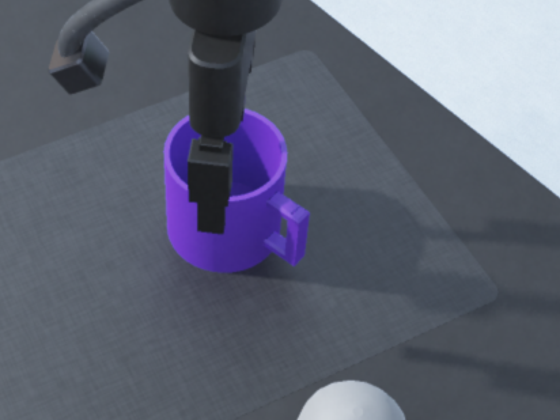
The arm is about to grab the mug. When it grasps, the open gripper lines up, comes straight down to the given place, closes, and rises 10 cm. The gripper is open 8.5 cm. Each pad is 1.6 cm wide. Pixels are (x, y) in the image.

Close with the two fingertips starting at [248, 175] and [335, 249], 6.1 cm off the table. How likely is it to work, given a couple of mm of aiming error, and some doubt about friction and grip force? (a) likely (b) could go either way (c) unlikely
a
